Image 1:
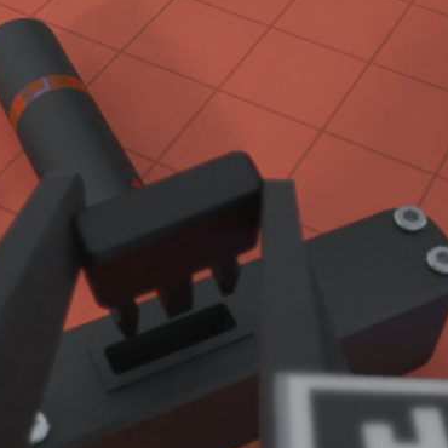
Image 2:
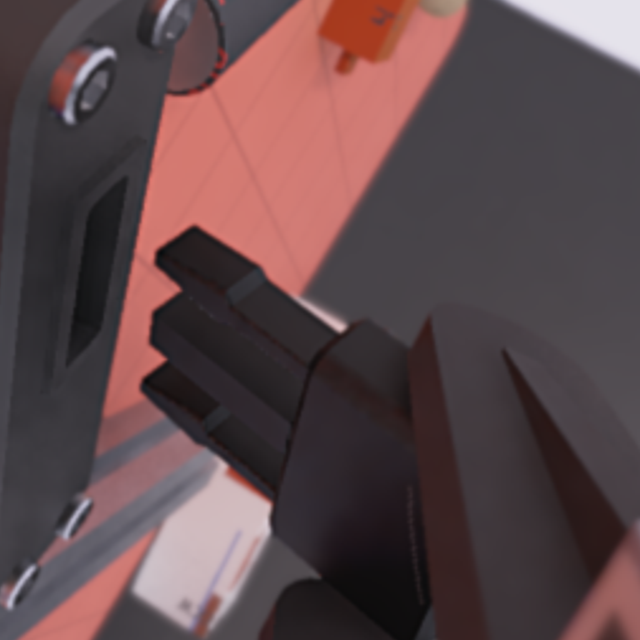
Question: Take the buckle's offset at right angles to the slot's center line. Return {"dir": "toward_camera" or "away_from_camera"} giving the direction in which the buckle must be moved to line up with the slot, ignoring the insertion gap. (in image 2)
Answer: {"dir": "toward_camera"}

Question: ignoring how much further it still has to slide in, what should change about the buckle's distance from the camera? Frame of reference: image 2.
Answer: make it closer

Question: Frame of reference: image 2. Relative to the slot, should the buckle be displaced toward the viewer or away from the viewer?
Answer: Toward the viewer

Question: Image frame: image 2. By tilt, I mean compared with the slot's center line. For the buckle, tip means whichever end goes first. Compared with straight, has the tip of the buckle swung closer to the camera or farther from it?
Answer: farther

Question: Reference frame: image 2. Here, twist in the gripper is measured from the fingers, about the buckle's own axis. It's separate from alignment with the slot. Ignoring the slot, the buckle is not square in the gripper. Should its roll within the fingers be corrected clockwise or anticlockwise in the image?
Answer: Clockwise

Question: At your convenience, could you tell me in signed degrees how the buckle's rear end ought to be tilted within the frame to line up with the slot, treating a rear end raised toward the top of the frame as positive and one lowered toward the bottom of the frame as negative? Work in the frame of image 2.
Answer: +6°

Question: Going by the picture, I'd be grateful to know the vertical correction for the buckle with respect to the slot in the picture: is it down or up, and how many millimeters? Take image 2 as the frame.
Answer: Down, 0.6 mm

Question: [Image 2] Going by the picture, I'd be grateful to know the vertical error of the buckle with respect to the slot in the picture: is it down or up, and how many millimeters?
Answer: Up, 0.6 mm

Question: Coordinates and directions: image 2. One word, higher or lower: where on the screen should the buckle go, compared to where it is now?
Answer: lower
